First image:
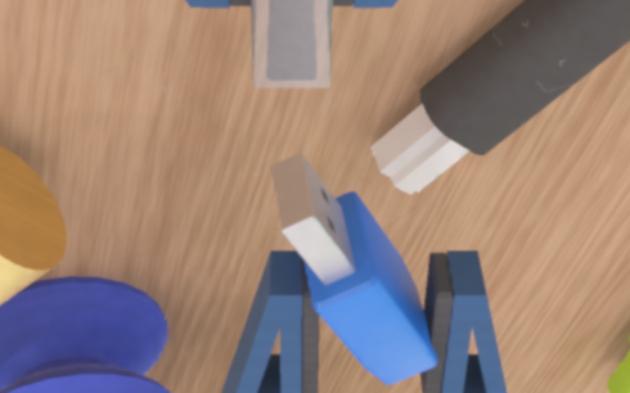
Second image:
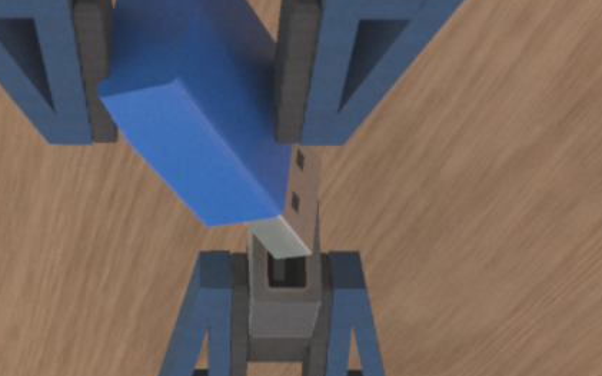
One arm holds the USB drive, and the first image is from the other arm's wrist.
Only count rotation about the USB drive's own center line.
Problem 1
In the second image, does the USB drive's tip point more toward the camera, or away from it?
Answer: Away
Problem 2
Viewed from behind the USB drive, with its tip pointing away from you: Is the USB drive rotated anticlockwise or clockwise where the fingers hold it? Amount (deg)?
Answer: Clockwise, 8°
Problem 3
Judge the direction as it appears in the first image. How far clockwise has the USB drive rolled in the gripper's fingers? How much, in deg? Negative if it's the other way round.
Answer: -8
